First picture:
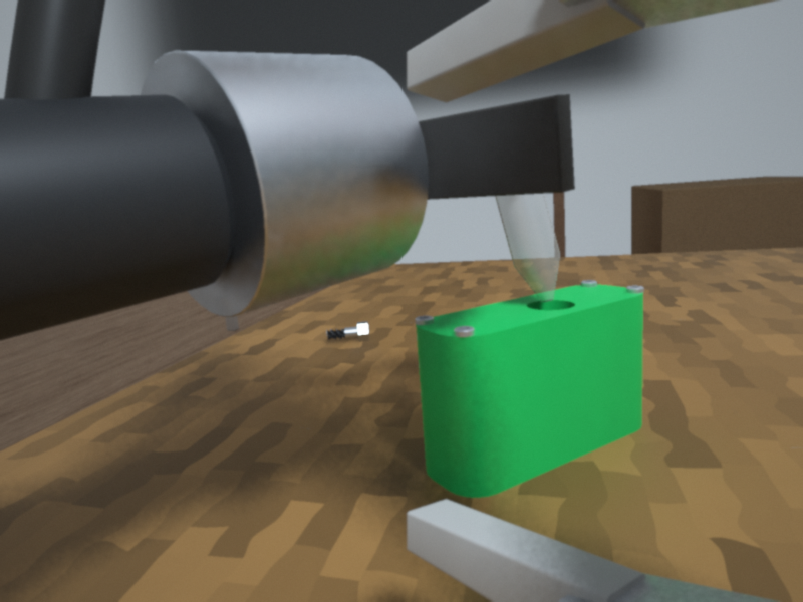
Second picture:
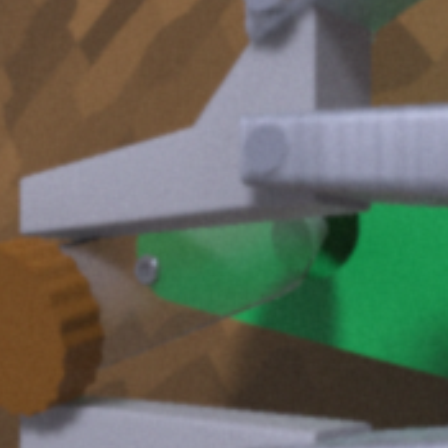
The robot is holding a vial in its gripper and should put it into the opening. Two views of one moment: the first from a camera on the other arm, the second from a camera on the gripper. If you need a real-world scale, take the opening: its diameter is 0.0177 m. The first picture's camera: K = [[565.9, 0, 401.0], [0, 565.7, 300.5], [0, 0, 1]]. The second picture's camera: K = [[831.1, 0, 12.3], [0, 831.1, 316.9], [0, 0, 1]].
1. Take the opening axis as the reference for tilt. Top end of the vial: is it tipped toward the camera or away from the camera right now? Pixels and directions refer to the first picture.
away

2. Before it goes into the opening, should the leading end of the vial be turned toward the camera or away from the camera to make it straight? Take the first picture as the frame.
away

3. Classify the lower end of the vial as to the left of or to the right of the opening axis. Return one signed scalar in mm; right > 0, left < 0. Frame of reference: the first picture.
-1.0

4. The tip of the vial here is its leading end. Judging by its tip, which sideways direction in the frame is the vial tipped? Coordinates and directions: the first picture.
Right

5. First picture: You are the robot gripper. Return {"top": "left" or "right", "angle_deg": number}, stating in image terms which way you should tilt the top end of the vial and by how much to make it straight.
{"top": "right", "angle_deg": 13}

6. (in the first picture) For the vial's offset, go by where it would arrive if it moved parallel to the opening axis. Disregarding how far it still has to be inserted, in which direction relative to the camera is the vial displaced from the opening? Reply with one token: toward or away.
toward

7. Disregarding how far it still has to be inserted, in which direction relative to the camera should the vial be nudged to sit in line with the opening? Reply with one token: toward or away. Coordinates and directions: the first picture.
away
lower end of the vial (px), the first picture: [547, 300]
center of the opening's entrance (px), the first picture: [550, 305]
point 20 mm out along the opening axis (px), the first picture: [549, 251]
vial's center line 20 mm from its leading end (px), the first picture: [533, 248]
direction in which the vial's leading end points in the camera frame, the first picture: [0.27, 0.96, 0.04]
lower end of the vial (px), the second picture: [316, 227]
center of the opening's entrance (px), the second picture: [313, 229]
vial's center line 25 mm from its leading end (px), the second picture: [228, 257]
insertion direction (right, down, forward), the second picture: [0.81, 0.00, 0.59]
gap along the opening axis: 2.0 mm
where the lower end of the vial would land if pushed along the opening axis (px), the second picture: [323, 228]
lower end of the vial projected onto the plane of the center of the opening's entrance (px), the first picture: [547, 305]

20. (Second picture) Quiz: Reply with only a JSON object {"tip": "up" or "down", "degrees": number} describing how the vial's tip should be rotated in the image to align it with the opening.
{"tip": "down", "degrees": 14}

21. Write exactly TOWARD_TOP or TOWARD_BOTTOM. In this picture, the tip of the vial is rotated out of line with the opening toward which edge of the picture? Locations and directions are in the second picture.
TOWARD_TOP

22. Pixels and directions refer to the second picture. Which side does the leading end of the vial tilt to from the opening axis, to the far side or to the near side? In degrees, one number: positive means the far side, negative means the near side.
4

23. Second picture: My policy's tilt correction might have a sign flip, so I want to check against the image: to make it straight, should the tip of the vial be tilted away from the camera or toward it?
The tip should be tilted toward the camera.

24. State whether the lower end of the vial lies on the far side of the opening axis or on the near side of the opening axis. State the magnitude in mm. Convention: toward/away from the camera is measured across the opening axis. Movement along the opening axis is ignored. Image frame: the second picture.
1.8 mm to the near side

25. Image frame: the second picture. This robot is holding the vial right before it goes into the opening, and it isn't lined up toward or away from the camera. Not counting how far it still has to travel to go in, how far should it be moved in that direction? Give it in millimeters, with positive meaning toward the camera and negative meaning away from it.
-1.8 mm
